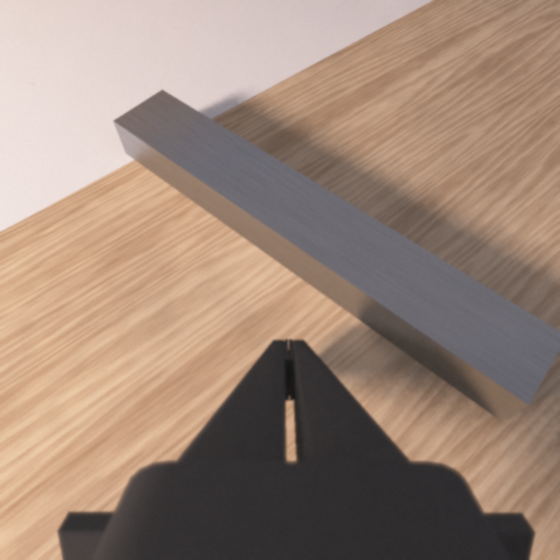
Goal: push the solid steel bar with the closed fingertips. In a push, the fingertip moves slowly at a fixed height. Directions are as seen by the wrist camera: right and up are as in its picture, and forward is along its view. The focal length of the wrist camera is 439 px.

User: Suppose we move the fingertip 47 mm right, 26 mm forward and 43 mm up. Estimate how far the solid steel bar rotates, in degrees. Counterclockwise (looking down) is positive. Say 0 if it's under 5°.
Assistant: 16

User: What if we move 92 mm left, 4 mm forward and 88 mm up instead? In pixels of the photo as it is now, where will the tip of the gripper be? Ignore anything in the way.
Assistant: (70, 146)
